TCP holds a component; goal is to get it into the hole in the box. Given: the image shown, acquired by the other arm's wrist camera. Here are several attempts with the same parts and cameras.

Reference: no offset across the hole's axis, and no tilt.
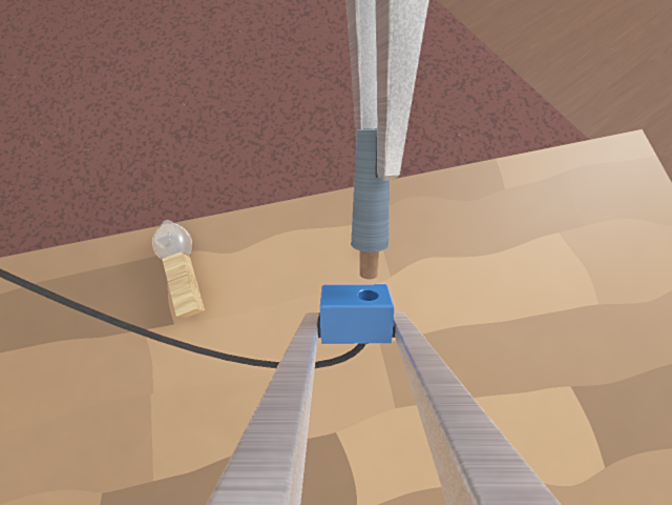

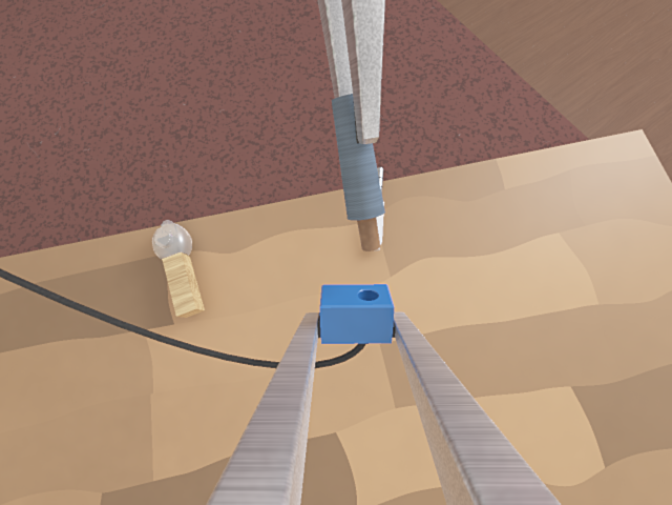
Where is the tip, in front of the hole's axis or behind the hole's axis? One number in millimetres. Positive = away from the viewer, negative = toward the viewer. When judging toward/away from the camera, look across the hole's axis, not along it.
2
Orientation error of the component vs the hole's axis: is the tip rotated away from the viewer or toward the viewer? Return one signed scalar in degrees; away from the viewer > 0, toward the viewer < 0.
-5
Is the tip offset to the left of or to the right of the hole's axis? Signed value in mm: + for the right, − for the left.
1
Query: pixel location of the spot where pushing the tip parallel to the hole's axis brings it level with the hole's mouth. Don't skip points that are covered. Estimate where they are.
(369, 292)

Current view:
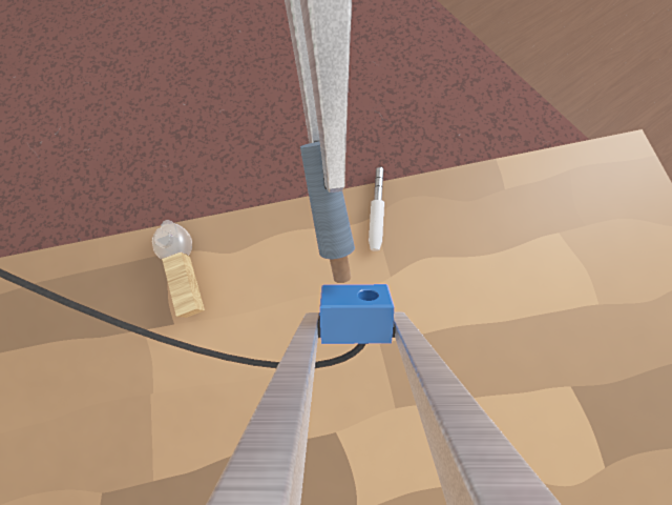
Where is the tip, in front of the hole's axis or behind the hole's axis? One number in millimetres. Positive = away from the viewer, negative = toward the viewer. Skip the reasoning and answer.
3
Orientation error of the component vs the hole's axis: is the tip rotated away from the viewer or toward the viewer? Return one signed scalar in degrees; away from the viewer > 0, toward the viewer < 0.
3
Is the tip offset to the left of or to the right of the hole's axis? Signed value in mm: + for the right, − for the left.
-11
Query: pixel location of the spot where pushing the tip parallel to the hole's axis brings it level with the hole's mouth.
(342, 290)

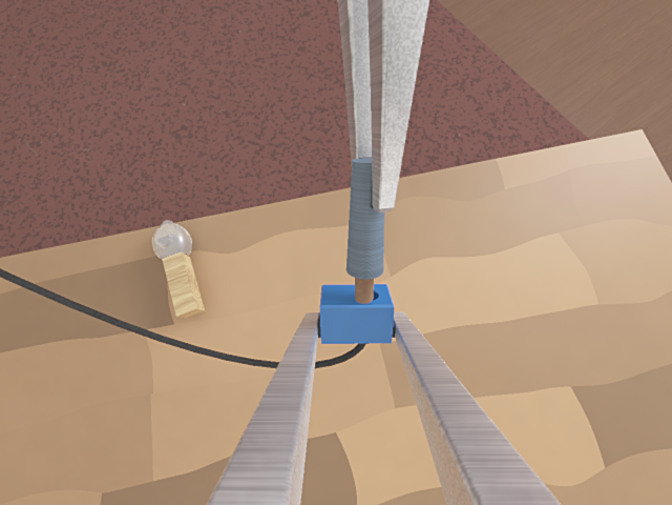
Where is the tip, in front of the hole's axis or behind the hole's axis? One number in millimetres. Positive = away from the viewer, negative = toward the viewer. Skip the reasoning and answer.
-4
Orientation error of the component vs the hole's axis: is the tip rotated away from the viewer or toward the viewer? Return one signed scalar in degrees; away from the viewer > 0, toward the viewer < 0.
1
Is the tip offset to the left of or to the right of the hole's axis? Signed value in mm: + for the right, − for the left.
-2
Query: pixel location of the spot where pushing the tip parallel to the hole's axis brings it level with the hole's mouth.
(363, 299)

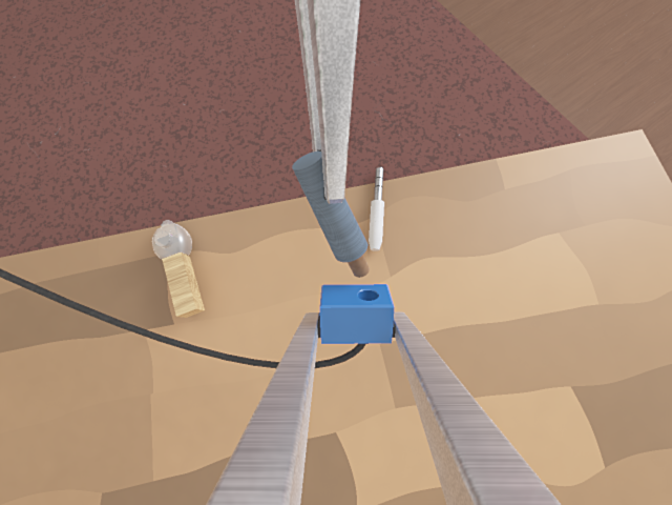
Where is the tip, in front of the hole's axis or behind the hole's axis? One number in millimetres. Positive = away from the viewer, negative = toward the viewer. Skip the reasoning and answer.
9
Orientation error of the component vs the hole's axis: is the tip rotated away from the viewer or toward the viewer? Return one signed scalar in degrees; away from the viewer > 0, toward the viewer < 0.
18
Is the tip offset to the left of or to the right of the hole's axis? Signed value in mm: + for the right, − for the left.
-3
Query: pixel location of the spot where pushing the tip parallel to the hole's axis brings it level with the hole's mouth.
(361, 284)

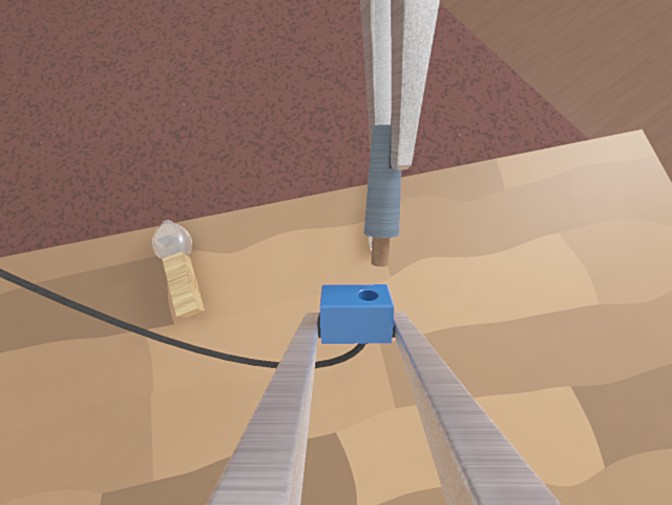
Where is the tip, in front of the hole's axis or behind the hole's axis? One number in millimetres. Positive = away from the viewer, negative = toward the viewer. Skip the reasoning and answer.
9
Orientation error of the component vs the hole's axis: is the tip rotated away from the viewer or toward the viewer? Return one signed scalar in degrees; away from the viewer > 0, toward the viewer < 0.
-7
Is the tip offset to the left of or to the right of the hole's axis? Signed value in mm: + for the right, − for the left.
5
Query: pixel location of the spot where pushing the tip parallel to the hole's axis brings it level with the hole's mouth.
(378, 285)

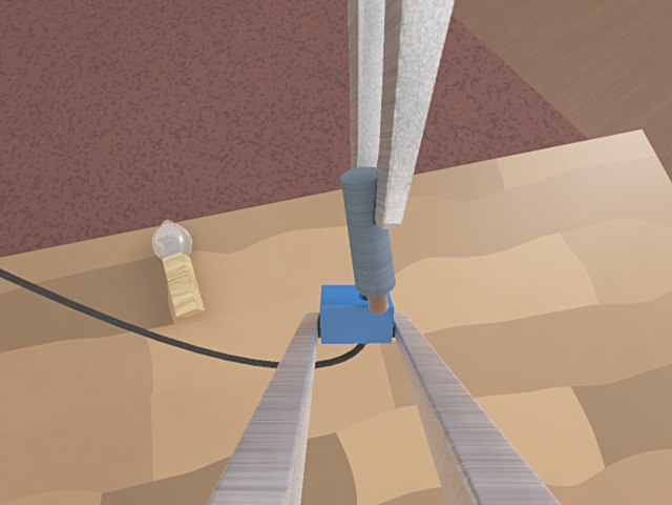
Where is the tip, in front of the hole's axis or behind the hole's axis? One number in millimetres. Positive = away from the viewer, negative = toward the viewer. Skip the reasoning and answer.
-11
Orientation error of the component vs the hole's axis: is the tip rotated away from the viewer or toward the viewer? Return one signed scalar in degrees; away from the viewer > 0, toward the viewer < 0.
15
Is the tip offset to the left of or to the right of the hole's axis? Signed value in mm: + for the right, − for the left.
5
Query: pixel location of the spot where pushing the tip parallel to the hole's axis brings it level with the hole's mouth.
(378, 309)

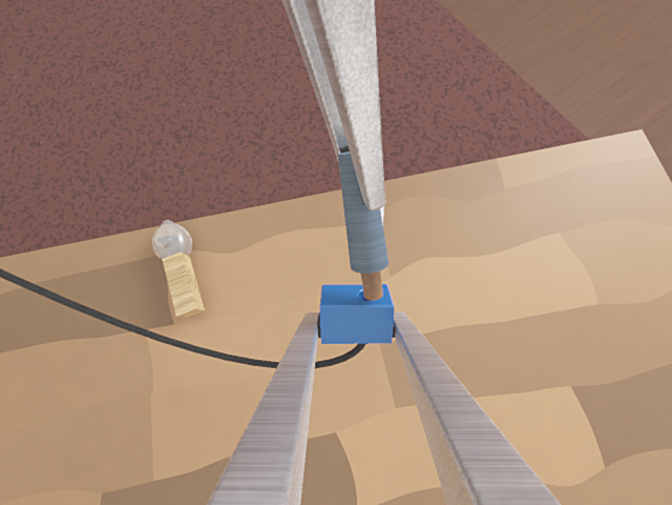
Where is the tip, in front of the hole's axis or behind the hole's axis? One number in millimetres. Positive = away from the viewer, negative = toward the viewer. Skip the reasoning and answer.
-7
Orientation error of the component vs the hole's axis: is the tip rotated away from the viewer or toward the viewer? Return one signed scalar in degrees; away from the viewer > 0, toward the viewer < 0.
-2
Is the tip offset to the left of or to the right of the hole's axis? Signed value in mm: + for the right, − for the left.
2
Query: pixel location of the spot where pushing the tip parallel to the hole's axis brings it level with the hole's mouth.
(373, 303)
